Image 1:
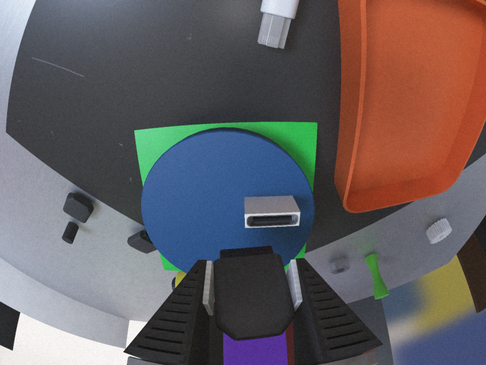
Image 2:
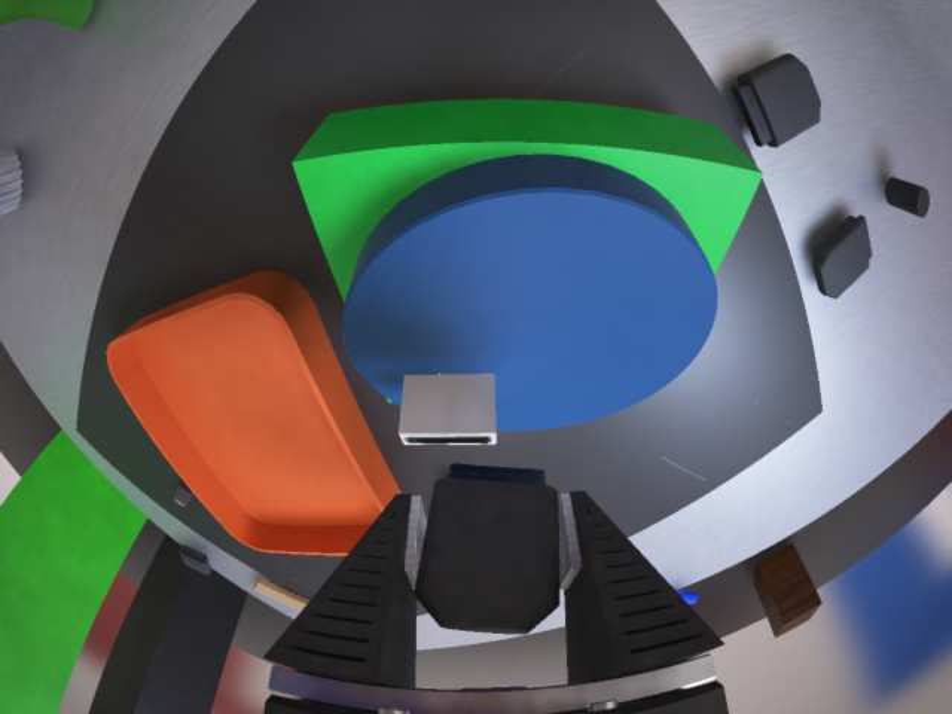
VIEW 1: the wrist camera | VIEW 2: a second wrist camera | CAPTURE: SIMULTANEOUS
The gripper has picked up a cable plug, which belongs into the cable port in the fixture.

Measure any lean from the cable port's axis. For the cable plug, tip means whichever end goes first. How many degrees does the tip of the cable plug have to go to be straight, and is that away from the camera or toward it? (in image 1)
17.3°, away from the camera

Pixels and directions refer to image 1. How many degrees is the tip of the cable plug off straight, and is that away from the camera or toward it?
17.3°, toward the camera

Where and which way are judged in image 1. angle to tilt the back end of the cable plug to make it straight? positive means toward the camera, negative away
+17.3°

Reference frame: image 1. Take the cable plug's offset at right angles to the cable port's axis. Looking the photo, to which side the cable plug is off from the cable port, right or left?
Left

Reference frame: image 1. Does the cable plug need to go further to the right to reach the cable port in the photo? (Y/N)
Y

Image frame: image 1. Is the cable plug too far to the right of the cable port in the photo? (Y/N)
N

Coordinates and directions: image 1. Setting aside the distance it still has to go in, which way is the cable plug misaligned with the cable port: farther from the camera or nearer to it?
Farther

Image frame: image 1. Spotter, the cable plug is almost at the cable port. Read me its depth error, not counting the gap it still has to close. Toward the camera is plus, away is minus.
-6.8 mm

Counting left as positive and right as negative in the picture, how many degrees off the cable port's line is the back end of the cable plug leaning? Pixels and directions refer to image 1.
-3.6°

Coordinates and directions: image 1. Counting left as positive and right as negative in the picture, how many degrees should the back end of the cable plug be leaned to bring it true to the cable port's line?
3.6°

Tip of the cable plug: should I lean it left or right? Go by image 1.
Right.
